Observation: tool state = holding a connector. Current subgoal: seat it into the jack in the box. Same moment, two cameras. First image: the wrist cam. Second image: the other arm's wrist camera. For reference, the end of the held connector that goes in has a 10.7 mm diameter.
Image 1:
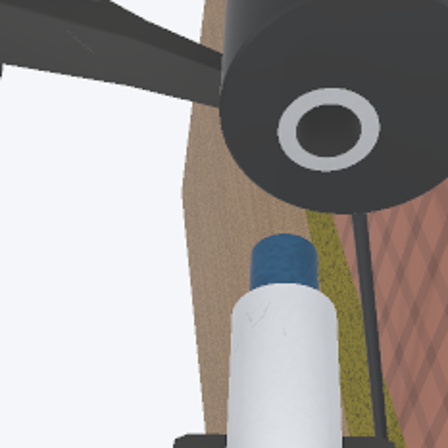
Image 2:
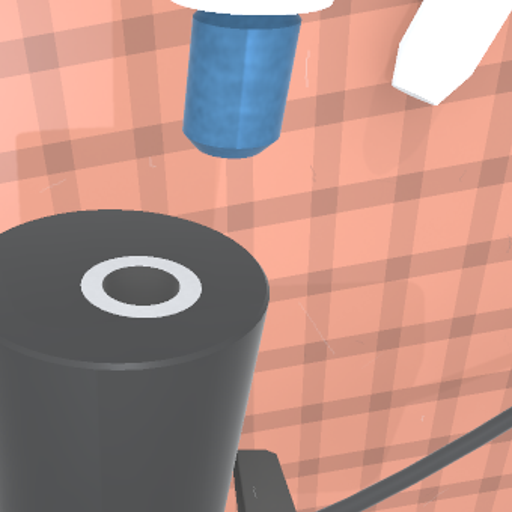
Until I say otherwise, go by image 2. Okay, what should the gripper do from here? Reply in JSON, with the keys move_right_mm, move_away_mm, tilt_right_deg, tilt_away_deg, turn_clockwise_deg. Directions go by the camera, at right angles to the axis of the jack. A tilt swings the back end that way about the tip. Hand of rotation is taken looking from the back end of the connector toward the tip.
{"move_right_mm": -9.2, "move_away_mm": 4.0, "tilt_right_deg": 0, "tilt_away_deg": 0, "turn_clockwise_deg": 0}

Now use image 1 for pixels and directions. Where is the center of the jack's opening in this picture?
x=328, y=131

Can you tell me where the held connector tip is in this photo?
x=284, y=250

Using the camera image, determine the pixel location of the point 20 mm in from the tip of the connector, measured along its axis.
x=284, y=349

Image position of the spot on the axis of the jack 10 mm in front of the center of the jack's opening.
x=330, y=172

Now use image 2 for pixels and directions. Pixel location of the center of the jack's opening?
x=140, y=285

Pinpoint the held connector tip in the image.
x=228, y=146

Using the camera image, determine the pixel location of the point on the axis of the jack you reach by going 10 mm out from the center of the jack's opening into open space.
x=145, y=215

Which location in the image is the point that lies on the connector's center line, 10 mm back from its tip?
x=242, y=44

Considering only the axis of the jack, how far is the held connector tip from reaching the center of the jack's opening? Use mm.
20.5 mm

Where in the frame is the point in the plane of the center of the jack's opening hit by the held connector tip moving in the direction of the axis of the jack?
x=206, y=305

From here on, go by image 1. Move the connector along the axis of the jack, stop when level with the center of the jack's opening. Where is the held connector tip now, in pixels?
x=284, y=164

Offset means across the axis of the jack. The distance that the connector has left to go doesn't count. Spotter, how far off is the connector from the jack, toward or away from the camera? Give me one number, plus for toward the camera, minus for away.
-6.5 mm

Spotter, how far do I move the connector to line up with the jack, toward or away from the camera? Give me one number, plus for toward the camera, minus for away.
+6.5 mm

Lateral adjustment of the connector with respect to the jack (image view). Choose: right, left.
Right

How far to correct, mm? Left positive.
-7.6 mm
